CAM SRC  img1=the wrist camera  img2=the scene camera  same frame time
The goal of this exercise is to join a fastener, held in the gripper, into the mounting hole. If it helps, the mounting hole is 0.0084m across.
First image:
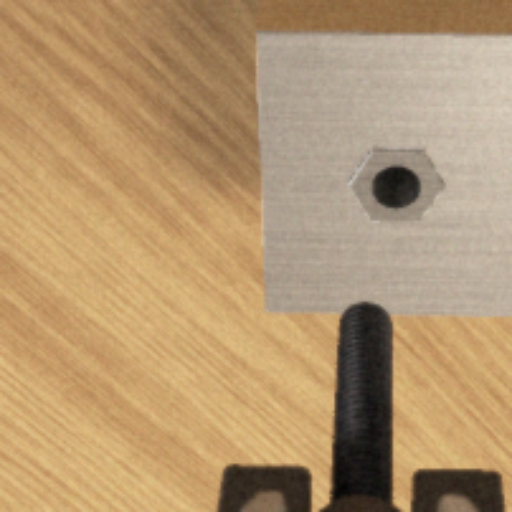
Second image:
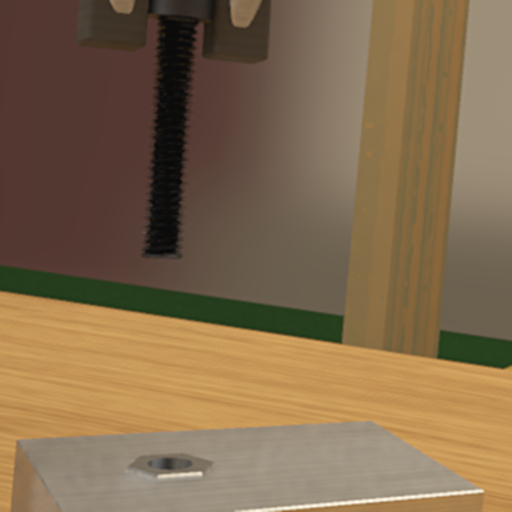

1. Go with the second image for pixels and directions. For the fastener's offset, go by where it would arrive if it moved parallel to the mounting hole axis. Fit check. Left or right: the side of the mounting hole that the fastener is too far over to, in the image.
Left

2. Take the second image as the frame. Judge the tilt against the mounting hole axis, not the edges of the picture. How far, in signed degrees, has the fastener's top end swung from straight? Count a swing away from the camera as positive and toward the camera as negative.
+3°
